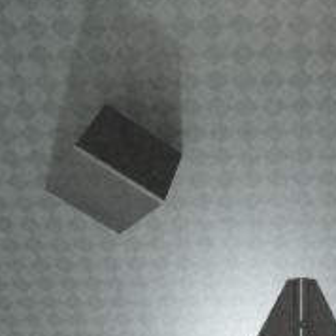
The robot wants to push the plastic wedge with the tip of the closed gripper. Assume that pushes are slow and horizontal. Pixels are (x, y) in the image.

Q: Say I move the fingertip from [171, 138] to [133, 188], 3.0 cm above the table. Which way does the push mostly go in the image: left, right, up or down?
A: down

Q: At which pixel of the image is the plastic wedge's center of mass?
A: [114, 173]

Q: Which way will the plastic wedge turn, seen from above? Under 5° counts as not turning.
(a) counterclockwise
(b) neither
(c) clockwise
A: c
